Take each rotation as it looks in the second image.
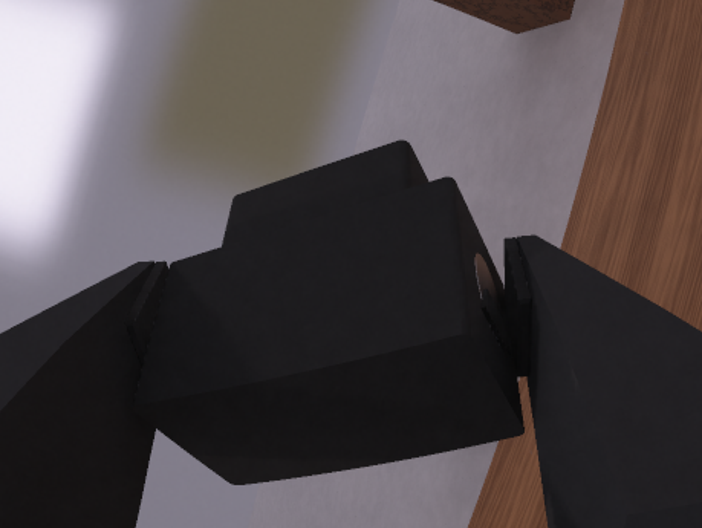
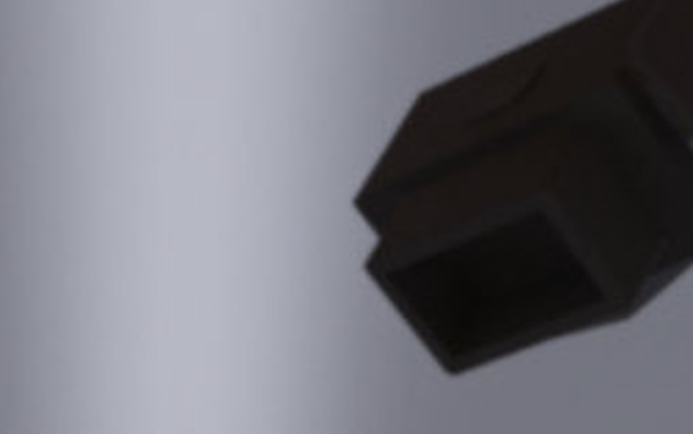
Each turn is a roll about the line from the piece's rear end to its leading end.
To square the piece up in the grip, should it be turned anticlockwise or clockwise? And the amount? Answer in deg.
anticlockwise, 17°
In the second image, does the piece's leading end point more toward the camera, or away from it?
toward
